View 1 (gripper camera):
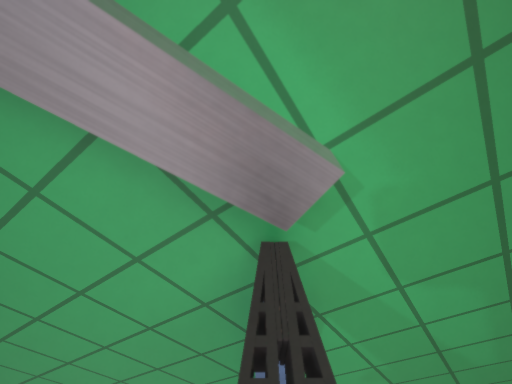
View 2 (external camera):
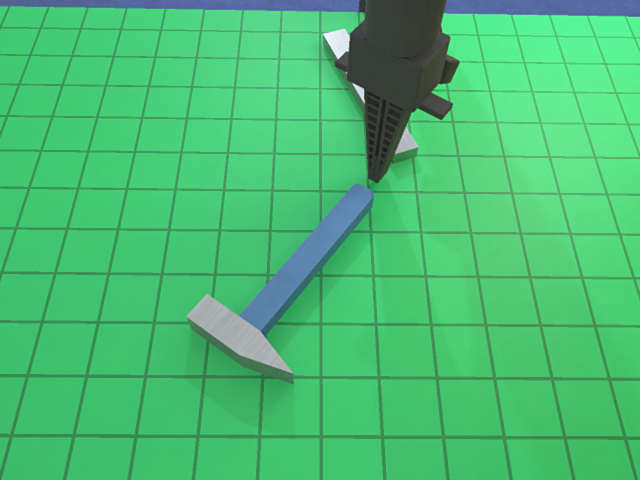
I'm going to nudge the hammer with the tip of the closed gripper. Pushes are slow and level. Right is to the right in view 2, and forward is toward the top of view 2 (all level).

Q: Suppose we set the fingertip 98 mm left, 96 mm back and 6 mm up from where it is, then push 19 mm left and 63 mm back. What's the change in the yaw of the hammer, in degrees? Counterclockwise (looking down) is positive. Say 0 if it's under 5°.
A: -12
